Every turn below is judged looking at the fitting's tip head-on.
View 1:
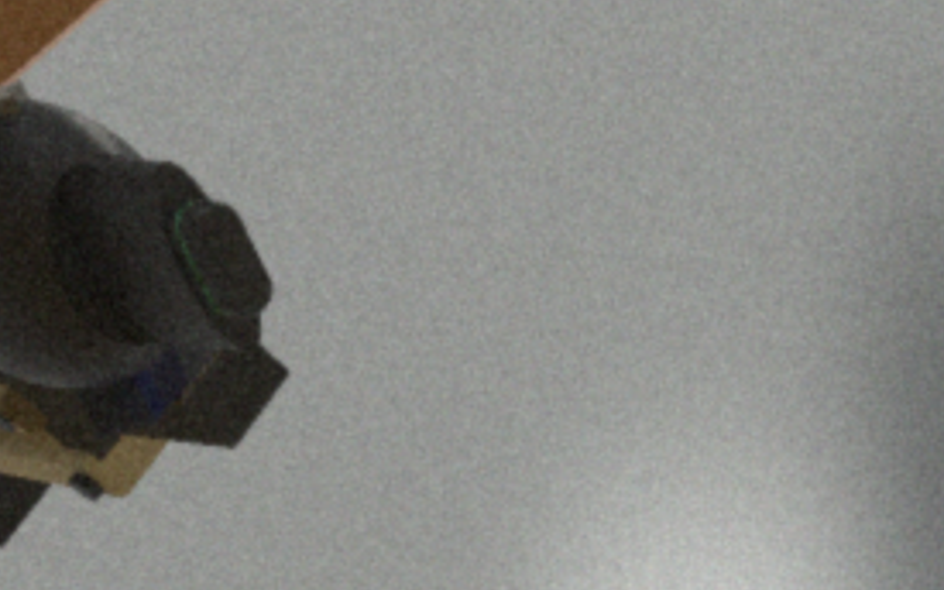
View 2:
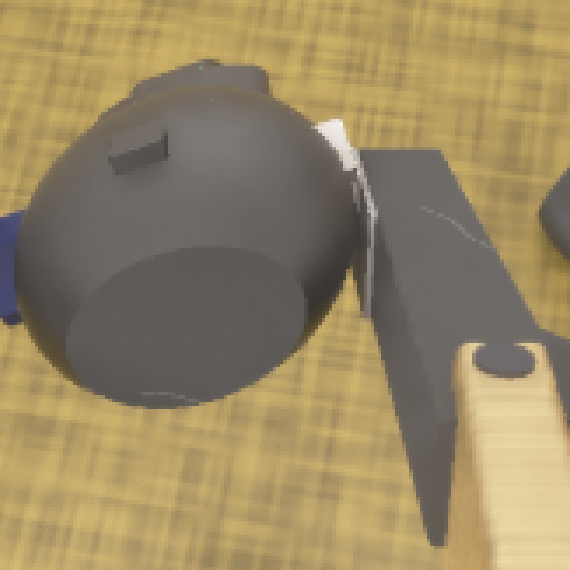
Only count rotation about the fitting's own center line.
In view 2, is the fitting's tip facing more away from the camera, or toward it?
Away
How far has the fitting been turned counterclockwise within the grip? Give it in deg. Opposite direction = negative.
-20
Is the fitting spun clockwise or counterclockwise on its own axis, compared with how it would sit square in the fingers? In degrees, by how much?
20° clockwise
